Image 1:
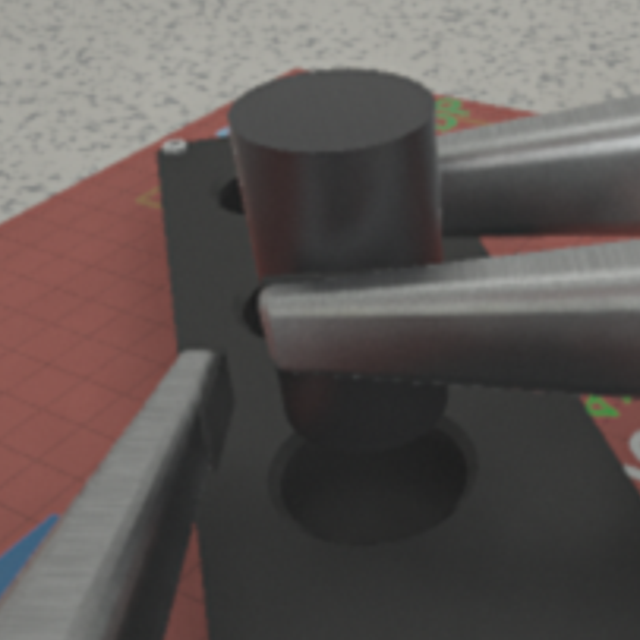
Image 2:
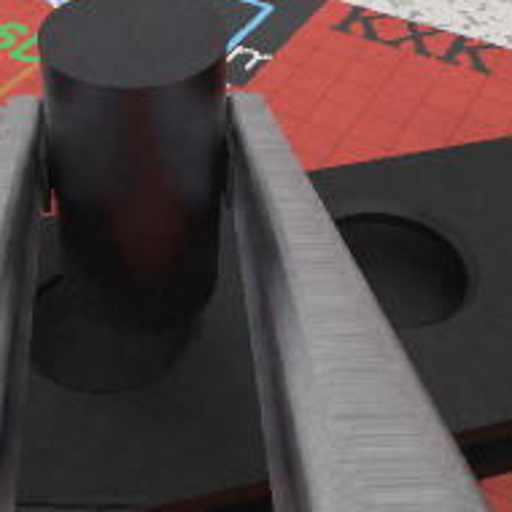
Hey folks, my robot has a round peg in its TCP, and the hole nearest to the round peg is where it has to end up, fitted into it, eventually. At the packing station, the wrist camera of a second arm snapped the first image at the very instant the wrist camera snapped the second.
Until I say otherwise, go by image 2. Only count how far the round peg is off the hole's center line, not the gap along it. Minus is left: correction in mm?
-6.6 mm
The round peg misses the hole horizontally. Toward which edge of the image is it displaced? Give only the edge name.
right
